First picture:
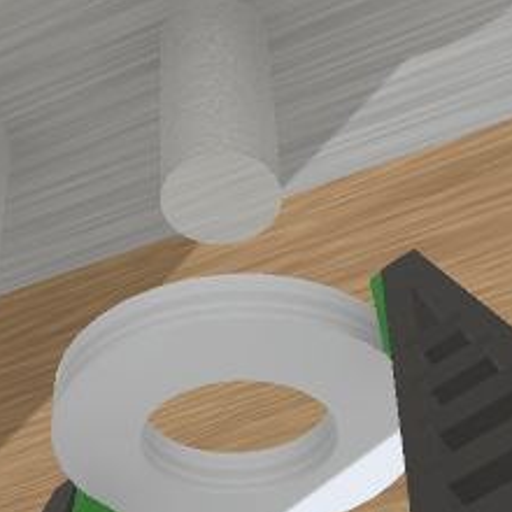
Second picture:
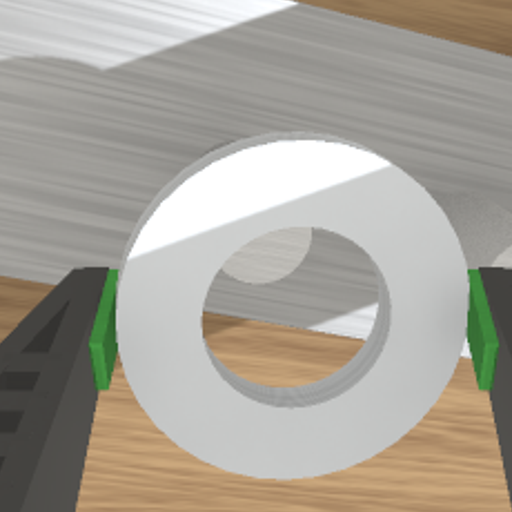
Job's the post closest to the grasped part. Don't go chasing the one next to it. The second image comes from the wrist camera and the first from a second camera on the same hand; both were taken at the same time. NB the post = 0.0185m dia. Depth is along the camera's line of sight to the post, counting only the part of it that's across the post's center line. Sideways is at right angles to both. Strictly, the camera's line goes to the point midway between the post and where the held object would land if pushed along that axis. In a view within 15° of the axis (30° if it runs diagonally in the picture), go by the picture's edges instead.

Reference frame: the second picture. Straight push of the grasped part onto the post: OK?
Yes. It's lined up and straight, so slide it straight on.
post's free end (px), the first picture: (221, 200)
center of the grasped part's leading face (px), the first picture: (237, 398)
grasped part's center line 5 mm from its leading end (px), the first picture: (238, 430)
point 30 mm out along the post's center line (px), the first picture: (228, 353)
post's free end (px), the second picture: (259, 232)
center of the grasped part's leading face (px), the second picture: (289, 303)
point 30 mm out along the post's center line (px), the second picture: (287, 285)
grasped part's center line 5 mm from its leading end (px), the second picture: (295, 315)
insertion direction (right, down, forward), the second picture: [-0.16, -0.34, 0.92]
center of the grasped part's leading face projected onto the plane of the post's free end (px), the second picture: (253, 232)
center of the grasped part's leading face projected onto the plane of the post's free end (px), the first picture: (226, 197)
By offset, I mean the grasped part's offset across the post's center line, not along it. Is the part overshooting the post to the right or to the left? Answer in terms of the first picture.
right
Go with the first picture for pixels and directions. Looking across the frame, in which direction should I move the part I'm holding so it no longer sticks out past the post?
To the left.
